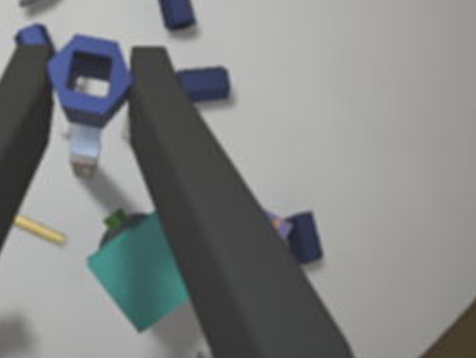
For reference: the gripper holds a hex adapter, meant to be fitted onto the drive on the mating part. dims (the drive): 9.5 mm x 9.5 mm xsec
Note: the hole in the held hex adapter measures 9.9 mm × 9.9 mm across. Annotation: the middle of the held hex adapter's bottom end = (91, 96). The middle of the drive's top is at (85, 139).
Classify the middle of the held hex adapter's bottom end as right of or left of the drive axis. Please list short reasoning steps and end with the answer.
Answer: Lower end at (91, 96), drive at (85, 139)
Gap along the axis ≈ 14.3 mm
Pushed straight on, it lands at (91, 106)
Its miss has a component of 5.2 px right
Scale that way ≈ 3.15 px/mm
Offset = 5.2 / 3.15 = 1.7 mm
Answer: right

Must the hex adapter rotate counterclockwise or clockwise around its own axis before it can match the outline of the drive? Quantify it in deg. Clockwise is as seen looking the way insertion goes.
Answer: counterclockwise, 1 degree

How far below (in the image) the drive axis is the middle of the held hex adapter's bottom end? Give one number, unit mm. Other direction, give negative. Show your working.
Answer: Lower end at (91, 96), drive at (85, 139)
Gap along the axis ≈ 14.3 mm
Pushed straight on, it lands at (91, 106)
Its miss has a component of 33.4 px up in the image
Scale that way ≈ 3.11 px/mm
Offset = 33.4 / 3.11 = 10.7 mm
Answer: -10.7

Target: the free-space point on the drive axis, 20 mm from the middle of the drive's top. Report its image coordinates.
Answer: (85, 129)

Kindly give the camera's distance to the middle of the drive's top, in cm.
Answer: 15.4 cm

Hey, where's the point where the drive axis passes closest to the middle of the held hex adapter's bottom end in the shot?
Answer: (85, 132)

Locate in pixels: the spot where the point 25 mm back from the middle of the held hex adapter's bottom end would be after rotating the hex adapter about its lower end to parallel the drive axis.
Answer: (93, 73)
